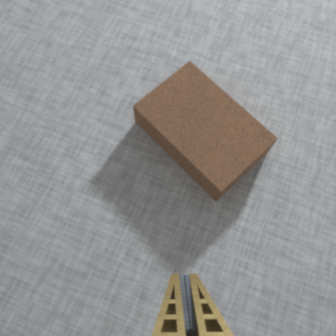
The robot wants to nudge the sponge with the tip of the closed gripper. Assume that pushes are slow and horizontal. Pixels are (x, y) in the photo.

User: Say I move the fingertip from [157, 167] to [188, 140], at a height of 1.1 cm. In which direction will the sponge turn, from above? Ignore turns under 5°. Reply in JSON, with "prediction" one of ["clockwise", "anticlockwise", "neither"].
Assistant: {"prediction": "neither"}
